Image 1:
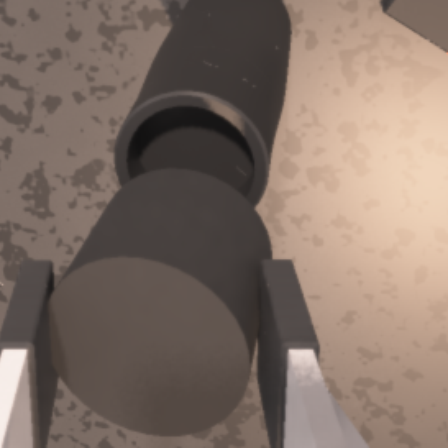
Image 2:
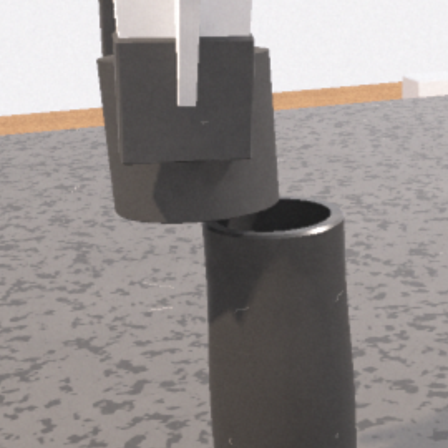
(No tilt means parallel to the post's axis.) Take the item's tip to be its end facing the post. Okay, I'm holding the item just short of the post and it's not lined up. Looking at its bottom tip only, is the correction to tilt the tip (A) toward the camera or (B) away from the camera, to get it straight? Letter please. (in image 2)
B
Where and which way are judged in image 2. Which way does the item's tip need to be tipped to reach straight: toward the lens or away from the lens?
Away from the lens, by 3°.
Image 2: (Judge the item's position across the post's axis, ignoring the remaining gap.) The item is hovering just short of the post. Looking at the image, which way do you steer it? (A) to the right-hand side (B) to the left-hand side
A
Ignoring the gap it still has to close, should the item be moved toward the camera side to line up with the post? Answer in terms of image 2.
No
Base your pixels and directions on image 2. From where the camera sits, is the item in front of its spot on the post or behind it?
in front
